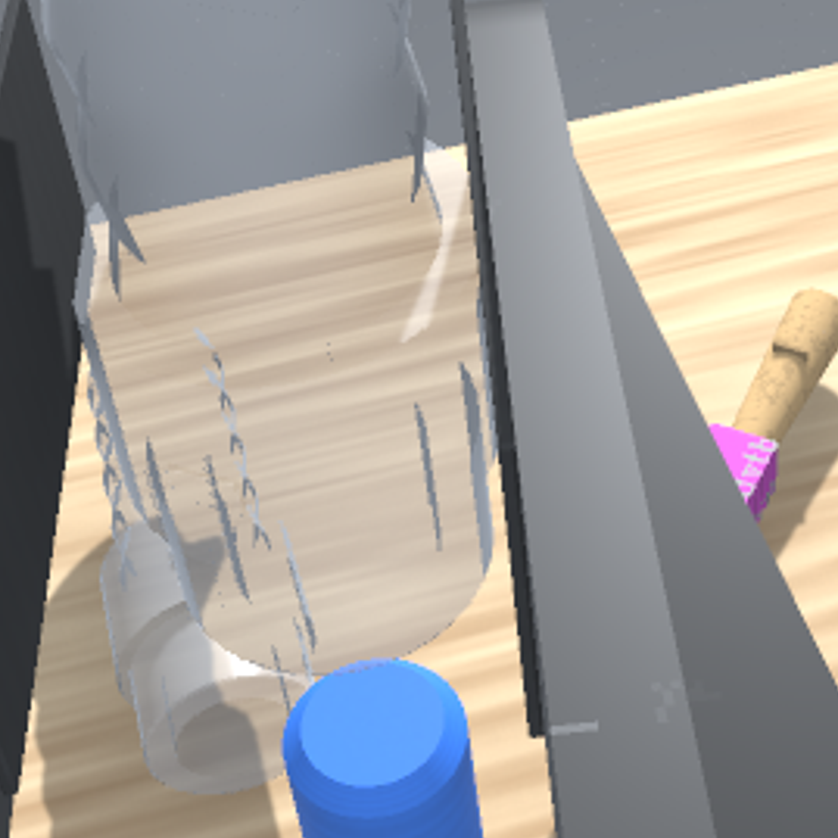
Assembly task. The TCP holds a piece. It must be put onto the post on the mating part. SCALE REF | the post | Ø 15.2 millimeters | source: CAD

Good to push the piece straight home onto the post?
Yes. It's lined up and straight, so slide it straight on.
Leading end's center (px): (337, 546)
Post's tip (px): (372, 722)
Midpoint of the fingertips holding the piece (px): (260, 103)
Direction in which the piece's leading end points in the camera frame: [0.08, 0.78, 0.62]
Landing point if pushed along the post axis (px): (371, 723)
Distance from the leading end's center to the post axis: 0.000 m
